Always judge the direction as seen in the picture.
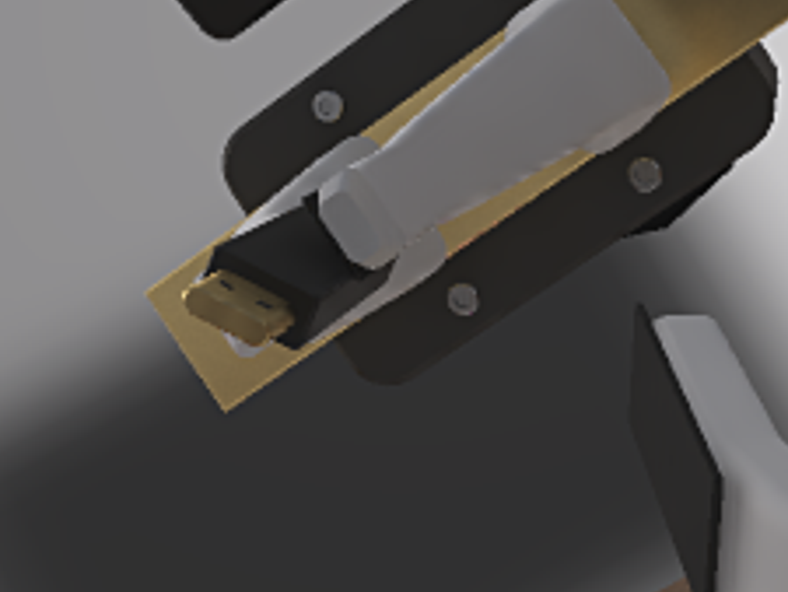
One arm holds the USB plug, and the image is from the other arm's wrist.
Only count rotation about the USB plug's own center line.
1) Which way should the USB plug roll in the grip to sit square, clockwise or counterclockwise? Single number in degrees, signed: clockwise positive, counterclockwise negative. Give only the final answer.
30
